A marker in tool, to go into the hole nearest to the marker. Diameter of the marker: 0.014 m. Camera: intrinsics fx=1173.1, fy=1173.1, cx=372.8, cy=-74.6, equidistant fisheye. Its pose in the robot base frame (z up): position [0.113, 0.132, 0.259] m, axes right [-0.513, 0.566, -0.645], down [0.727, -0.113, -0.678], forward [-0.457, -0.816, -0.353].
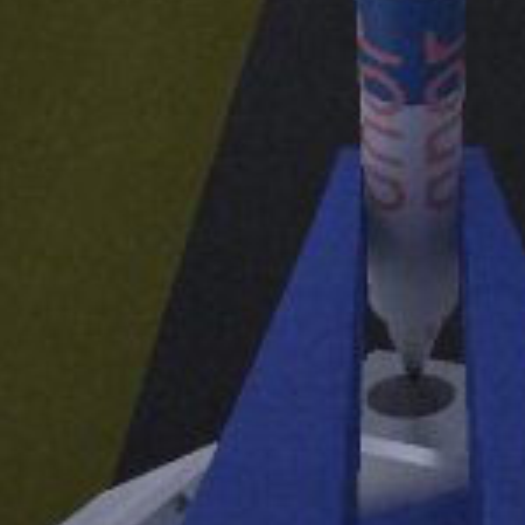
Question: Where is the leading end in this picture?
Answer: (413, 380)
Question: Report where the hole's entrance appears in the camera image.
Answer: (410, 395)
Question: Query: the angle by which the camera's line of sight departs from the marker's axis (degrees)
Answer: 38.1
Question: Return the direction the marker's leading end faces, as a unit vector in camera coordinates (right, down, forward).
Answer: [0.03, 0.87, 0.50]
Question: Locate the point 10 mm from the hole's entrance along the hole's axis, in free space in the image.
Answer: (407, 345)
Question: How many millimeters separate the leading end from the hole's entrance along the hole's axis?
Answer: 4.7 mm
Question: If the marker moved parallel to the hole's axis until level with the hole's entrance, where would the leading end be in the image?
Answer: (415, 403)
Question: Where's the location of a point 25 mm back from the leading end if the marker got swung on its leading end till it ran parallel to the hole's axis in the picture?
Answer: (405, 248)
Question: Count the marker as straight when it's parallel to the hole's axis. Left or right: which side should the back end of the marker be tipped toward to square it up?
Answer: Left
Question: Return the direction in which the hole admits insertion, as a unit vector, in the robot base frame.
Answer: [0.63, -0.17, -0.76]
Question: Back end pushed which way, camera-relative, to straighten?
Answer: Away from the camera.
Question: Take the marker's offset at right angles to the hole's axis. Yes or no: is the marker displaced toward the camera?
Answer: Yes
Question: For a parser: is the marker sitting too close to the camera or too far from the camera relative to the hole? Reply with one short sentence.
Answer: It is too close to the camera.
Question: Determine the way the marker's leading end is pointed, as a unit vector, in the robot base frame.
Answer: [0.39, -0.49, -0.78]
